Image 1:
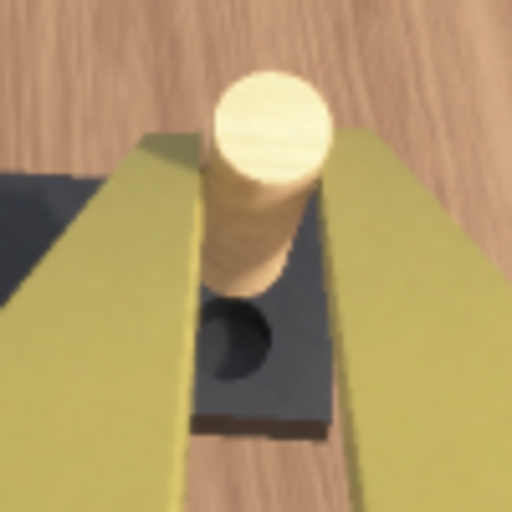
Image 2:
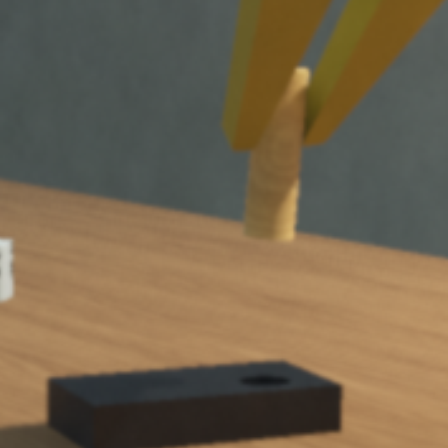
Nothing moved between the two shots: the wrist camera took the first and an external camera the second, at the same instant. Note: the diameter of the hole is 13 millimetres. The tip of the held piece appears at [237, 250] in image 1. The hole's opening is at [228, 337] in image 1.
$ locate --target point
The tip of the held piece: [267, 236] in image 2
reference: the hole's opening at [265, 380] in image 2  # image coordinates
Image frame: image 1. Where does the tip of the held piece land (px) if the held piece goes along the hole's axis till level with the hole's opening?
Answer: [229, 337]

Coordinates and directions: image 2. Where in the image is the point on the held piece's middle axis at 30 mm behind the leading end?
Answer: [279, 117]

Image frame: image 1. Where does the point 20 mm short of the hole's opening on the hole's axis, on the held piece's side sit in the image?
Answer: [232, 293]

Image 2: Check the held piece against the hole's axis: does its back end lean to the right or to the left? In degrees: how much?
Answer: right, 4°

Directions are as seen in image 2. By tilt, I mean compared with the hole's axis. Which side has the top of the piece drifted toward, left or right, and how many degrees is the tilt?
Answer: Right, 4°

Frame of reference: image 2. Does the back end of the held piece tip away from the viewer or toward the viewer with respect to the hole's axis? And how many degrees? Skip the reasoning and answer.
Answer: toward, 1°

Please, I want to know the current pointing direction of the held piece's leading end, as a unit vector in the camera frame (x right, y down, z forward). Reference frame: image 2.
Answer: [-0.10, 0.99, 0.08]

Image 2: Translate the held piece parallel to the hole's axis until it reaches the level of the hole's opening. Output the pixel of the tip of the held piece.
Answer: [265, 380]

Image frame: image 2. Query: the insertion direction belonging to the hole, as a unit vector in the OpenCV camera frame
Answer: [-0.02, 1.00, 0.07]

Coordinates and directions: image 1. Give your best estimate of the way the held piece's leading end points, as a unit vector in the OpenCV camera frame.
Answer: [-0.10, 0.49, 0.87]

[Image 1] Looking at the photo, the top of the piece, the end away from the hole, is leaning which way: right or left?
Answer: right

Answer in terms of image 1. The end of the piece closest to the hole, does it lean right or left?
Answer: It leans left.
